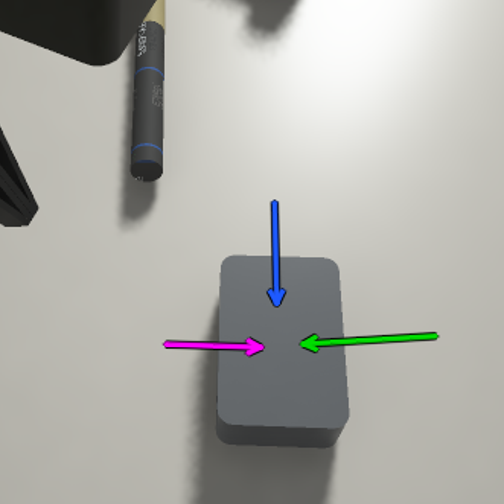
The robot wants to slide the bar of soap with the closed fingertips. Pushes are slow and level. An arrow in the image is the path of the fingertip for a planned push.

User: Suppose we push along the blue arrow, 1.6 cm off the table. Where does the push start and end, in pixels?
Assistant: From (274, 202) to (276, 303)

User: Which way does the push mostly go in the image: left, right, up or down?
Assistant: down

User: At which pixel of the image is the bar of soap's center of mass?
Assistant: (278, 348)

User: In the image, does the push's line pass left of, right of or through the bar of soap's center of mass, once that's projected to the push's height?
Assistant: Through it

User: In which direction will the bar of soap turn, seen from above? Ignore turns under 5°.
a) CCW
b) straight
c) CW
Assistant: b
